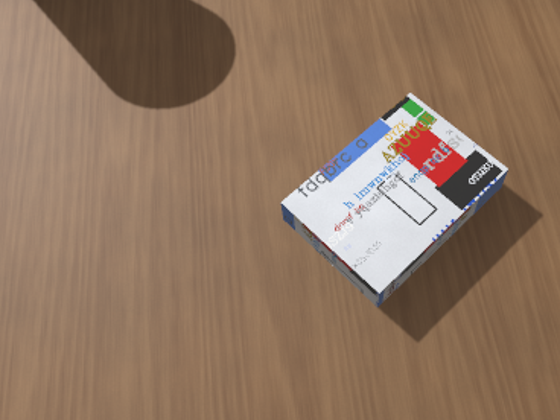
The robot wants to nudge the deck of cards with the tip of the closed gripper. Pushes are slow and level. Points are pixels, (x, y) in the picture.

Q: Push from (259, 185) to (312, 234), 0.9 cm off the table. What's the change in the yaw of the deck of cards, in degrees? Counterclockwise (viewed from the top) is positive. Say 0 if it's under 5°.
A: 24
